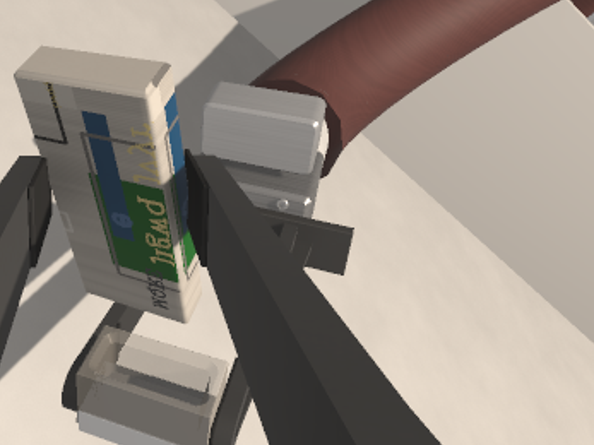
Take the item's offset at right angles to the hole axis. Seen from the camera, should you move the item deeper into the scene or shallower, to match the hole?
Deeper
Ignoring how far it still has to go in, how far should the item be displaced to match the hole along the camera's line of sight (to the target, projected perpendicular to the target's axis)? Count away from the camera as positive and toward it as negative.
+3.1 mm
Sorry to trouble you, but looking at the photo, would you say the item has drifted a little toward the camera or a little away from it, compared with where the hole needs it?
toward
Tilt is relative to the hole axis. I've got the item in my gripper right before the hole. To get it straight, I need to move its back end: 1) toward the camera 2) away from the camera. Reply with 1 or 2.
2
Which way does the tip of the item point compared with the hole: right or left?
Right
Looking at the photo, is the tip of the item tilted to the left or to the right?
To the right.
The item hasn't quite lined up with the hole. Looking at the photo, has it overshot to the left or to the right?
It has overshot to the left.
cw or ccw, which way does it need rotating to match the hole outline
ccw
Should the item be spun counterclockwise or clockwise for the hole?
Counterclockwise
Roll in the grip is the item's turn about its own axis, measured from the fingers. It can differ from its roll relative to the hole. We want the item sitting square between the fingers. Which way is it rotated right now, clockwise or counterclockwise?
Right now it's rotated clockwise, by 27°.
